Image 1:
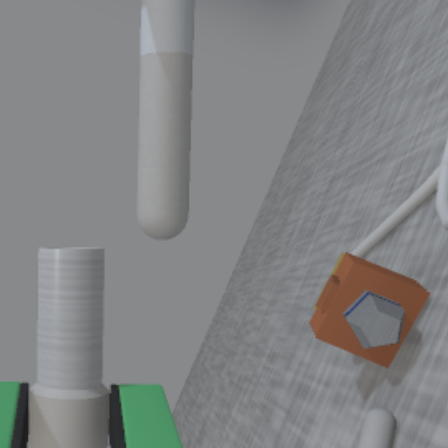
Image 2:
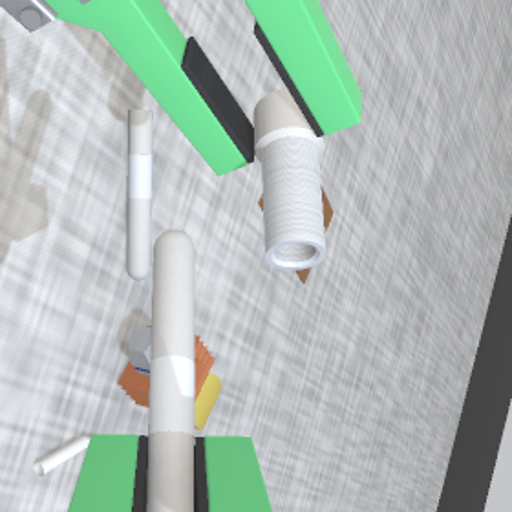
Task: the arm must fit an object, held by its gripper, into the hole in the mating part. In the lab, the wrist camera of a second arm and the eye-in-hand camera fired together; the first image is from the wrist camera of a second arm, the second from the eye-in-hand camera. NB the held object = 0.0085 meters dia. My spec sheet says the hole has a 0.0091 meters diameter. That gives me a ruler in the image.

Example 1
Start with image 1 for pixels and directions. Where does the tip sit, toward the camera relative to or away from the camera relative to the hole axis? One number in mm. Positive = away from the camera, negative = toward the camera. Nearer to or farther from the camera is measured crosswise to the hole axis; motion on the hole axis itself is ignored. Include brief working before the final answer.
Image 1: tip at (161, 239), hole at (71, 248)
Image 2: tip at (174, 232), hole at (295, 255)
Let g be the gap along the axis, d the offset away from image 1's camera, and s the offset to the right in image 1
s ≈ 16.4 mm
In image 1 it looks 1.6 mm out along the axis: 1.0 g + 0.03 d = 1.6
In image 2 it looks -6.6 mm out along the axis: 0.87 g + 0.46 d + 0.18 s = -6.6
Solving: g = 2.4 mm, d = -25.2 mm
Final answer: -25.2

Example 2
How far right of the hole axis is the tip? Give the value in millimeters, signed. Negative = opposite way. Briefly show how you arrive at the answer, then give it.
Tip at (161, 239), hole at (71, 248)
Gap along the axis ≈ 2.3 mm
Pushed straight in, it lands at (161, 253)
Its miss has a component of 89.1 px right
Scale that way ≈ 5.44 px/mm
Offset = 89.1 / 5.44 = 16.4 mm
Final answer: 16.4

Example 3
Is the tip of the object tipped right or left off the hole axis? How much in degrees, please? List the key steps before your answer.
Tip at (161, 239)
30 mm back along its center line: (166, 55)
If it were straight, that would be at (166, 55)
The difference has a component of 0.0 px right
At about 6.18 px/mm, that's 0.0 / 6.18 = 0.0 mm
Its back end leans asin(0.0 / 30) = 0° that way
Final answer: 0°
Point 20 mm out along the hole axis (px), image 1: (73, 148)
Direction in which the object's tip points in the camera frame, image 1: [-0.01, 1.00, 0.07]
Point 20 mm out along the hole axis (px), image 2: (300, 337)
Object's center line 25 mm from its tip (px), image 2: (172, 342)
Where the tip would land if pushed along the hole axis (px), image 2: (174, 223)
